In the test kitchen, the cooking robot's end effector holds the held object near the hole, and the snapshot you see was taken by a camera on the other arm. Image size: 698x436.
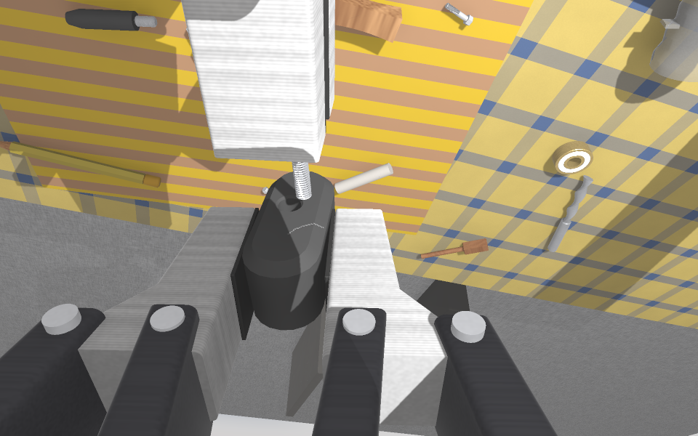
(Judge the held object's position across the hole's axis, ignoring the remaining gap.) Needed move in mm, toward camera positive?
-1.7 mm
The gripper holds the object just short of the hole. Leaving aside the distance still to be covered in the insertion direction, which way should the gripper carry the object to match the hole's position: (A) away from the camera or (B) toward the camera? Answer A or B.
A
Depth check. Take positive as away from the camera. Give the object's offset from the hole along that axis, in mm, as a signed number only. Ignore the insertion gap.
-1.7
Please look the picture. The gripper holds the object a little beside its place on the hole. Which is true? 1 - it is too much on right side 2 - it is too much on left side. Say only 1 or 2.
1
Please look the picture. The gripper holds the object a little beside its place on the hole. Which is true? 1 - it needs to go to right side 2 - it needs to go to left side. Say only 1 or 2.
2
